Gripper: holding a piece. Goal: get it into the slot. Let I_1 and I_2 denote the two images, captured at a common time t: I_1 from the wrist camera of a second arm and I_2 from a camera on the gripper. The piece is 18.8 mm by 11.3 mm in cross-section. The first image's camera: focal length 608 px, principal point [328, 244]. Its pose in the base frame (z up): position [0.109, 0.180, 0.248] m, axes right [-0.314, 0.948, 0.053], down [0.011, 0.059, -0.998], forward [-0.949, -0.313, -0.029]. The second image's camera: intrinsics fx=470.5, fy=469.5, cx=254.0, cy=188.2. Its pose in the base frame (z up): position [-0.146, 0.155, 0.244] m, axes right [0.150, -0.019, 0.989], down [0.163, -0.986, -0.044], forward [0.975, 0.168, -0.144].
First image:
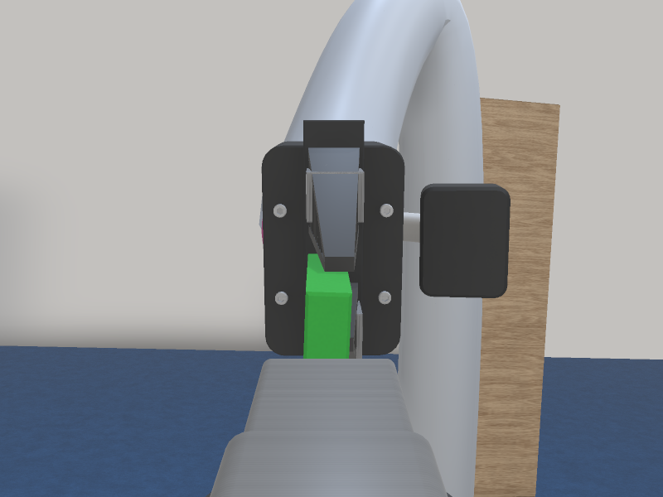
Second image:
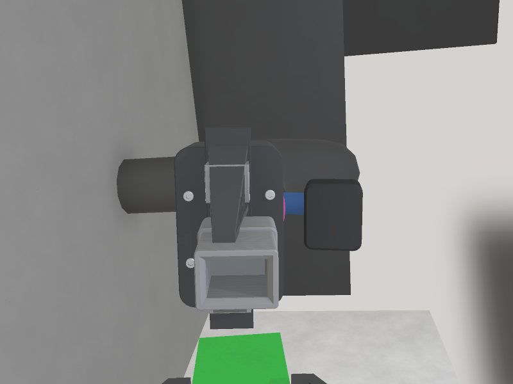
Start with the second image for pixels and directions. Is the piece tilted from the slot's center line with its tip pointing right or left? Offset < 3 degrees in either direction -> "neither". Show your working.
Tip at [241, 355]
10 mm back along its center line: [241, 379]
If it were straight, that would be at [240, 379]
The difference has a component of 0.9 px right
At about 4.65 px/mm, that's 0.9 / 4.65 = 0.2 mm
Its back end leans asin(0.2 / 10) = 1° that way, so its tip points left
=> neither
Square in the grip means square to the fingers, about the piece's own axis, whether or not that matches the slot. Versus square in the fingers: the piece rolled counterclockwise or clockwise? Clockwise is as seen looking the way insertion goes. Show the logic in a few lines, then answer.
Across its tip, its midline runs from [204, 358] to [277, 353]
Square in the fingers, that would run from [204, 356] to [277, 354]
So it's rolled about 2° counterclockwise
=> counterclockwise
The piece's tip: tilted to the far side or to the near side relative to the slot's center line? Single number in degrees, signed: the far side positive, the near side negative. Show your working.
If it were straight, the piece would be seen about 28° from end-on
It's seen about 30° from end-on
Its back end leans 30 - 28 = 2° to the far side, so its tip points to the near side
=> -2
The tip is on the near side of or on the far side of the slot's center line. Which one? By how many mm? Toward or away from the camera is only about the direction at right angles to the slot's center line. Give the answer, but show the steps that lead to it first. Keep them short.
The second image: tip at [241, 355], slot at [236, 280]
The first image: tip at [327, 330], slot at [328, 440]
Let g be the gap along the axis, d the offset away from the second image's camera, and s the offset to the right in the second image
s ≈ 2.0 mm
In the second image it looks 17.3 mm out along the axis: 0.34 g + 0.94 d - 0.02 s = 17.3
In the first image it looks 25.6 mm out along the axis: 0.48 g - 0.04 d + 0.88 s = 25.6
Solving: g = 49.7 mm, d = 0.5 mm
=> 0.5 mm to the far side
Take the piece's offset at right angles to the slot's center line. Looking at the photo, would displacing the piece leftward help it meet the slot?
Yes
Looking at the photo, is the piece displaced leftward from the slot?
No
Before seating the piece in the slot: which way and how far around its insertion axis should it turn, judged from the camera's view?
clockwise 2°
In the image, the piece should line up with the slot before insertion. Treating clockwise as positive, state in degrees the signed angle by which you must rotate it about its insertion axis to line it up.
+2°
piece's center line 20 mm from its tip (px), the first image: [326, 305]
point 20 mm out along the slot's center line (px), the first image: [328, 389]
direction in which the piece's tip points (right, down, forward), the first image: [0.02, 0.20, -0.98]
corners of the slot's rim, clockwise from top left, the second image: [204, 261], [267, 260], [268, 299], [205, 300]
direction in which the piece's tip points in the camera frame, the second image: [-0.04, -0.17, 0.98]
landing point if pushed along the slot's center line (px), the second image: [242, 281]
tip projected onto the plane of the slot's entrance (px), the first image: [326, 429]
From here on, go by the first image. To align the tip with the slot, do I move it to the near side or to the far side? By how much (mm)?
1.9 mm to the far side
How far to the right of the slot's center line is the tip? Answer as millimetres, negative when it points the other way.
-0.3
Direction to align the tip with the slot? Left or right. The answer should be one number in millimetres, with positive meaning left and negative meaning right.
-0.3
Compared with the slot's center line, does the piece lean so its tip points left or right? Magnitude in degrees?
1 degree right
